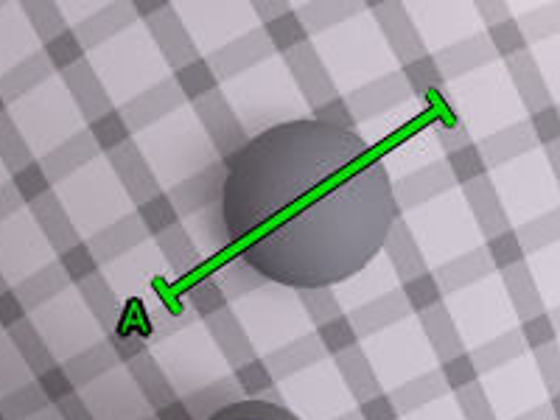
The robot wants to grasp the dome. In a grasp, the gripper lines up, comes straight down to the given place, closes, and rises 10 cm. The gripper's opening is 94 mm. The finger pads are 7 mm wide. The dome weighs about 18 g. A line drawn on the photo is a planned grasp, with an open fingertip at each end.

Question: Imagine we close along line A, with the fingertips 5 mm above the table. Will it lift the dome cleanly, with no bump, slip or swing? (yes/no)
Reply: yes
